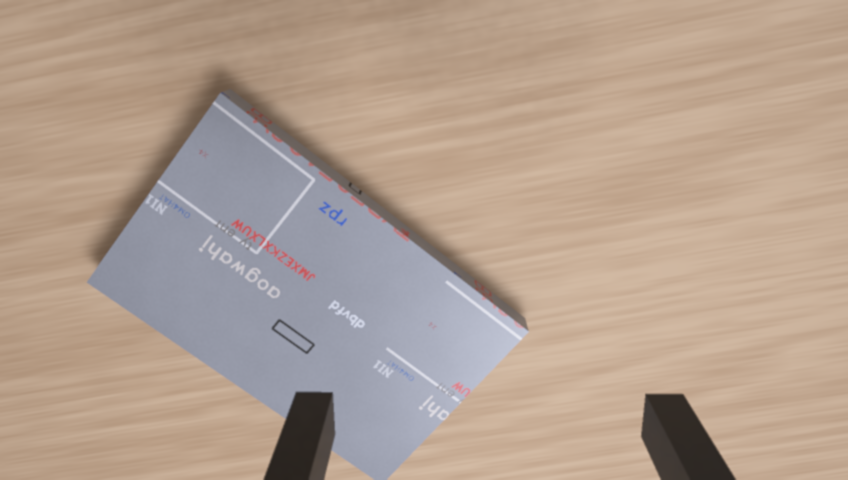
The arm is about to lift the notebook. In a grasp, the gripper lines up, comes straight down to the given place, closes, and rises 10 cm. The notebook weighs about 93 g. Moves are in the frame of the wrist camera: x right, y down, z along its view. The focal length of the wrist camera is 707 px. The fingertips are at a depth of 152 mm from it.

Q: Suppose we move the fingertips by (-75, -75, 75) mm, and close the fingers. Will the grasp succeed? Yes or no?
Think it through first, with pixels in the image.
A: Open fingertips: (130, 124) and (335, 123)
Their height above the table: 8 mm
Way in: clear.
The fingers overlap it by 3 mm from their tips.
They meet a corner or a slope.
That's too steep for friction to hold.
Answer: No
